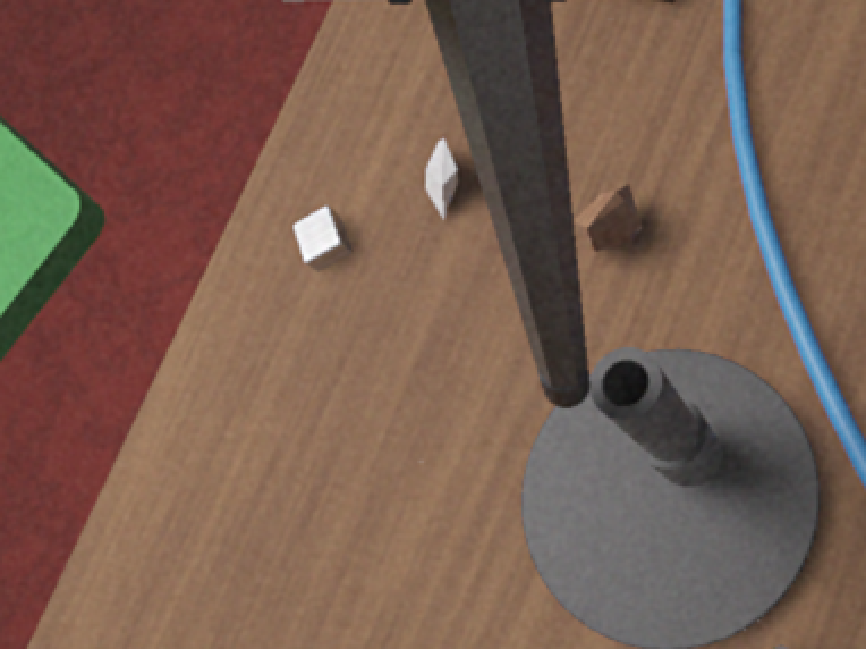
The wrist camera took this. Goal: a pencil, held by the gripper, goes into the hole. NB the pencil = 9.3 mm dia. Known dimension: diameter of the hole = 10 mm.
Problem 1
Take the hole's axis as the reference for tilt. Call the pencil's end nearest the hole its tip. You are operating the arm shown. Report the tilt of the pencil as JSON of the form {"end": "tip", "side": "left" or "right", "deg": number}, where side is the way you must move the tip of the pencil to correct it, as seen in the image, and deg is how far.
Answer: {"end": "tip", "side": "right", "deg": 15}

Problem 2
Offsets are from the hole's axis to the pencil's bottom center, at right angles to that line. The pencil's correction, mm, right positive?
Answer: 10 mm

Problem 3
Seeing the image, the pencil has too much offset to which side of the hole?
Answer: The left

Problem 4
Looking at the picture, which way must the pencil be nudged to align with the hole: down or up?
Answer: Up
